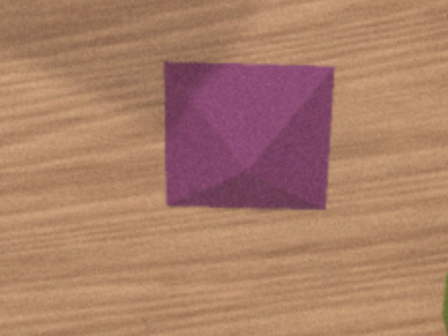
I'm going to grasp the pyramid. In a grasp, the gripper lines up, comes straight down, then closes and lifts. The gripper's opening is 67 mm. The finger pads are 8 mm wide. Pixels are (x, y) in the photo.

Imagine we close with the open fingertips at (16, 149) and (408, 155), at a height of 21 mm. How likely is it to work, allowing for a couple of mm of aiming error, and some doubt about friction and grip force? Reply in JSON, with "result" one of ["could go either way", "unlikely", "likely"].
{"result": "unlikely"}
